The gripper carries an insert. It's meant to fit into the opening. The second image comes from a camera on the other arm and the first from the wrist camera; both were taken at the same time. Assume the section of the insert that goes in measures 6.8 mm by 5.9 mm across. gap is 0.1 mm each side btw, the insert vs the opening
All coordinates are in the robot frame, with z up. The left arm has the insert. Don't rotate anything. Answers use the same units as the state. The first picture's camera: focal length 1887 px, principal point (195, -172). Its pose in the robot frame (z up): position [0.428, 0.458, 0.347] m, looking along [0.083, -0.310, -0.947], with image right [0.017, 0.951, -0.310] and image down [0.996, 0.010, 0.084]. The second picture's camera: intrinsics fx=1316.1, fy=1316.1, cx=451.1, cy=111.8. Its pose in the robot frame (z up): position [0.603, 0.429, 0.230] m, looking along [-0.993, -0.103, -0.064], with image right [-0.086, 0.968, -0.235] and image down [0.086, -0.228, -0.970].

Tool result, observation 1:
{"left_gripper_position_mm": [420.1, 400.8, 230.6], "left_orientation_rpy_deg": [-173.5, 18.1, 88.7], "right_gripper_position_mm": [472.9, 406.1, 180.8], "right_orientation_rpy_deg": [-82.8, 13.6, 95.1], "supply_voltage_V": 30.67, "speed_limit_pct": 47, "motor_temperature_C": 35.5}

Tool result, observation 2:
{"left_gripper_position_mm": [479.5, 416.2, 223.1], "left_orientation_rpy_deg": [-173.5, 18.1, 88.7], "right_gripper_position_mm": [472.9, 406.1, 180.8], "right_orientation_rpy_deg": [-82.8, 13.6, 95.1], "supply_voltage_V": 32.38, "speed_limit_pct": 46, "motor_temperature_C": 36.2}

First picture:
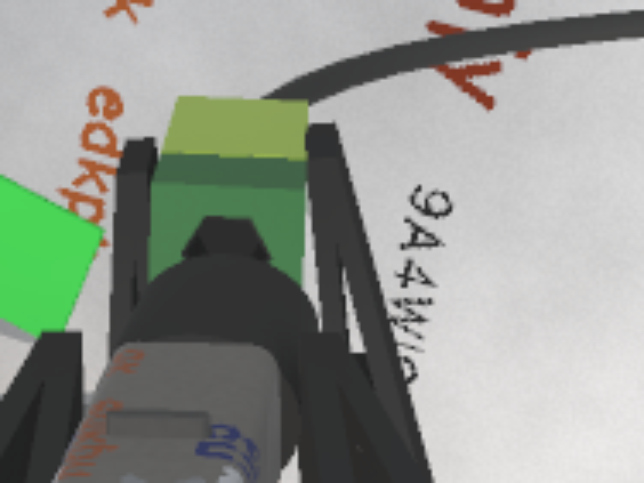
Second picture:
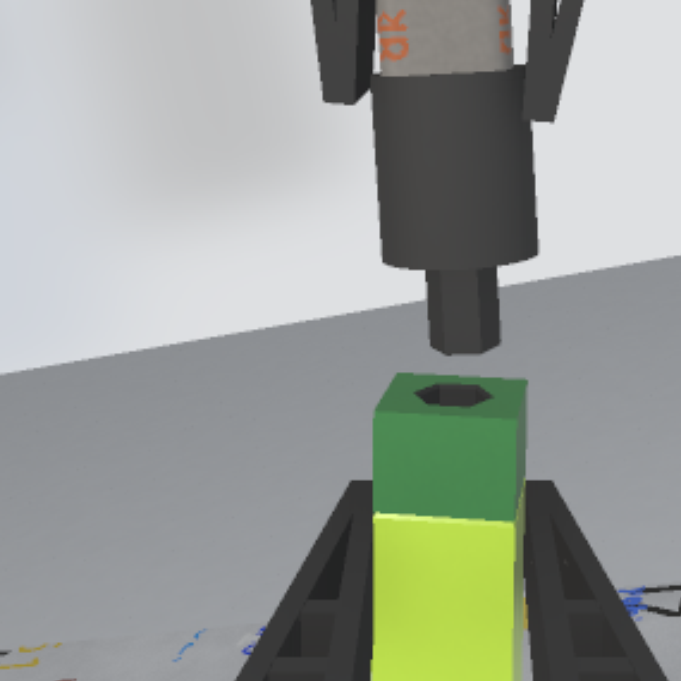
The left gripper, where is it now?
[479.5, 416.2, 223.1]

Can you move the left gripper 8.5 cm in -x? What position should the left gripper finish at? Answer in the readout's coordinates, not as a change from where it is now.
[394.5, 416.2, 223.1]
